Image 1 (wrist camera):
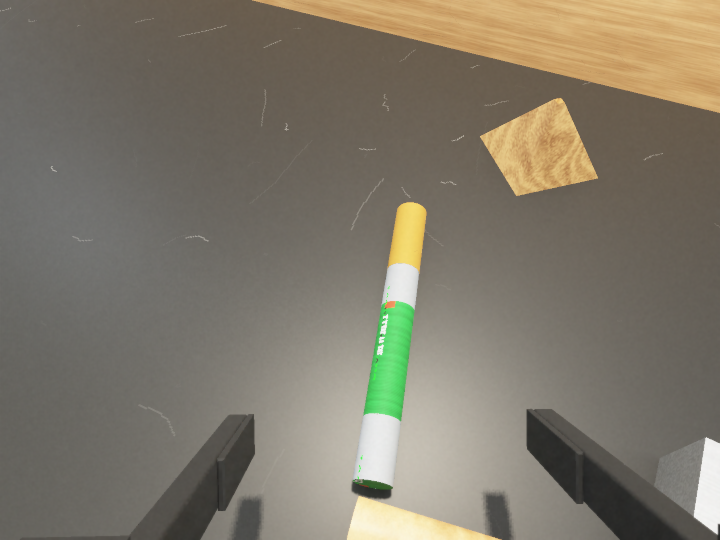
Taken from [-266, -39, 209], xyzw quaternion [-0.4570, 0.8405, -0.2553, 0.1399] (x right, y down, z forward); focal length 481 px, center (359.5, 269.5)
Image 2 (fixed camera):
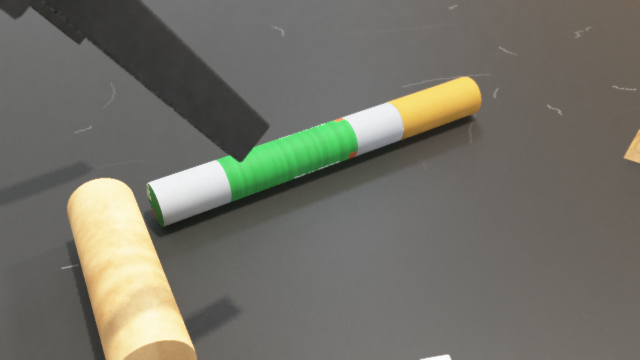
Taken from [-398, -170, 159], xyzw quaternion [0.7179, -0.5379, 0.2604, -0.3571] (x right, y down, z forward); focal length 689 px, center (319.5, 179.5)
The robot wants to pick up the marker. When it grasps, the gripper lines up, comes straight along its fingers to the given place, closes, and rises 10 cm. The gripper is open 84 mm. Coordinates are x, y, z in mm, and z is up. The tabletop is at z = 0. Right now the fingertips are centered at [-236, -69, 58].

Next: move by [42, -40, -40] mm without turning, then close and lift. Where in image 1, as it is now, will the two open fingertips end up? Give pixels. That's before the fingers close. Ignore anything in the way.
[310, 328] and [499, 324]

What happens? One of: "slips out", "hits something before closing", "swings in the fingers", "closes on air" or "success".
slips out
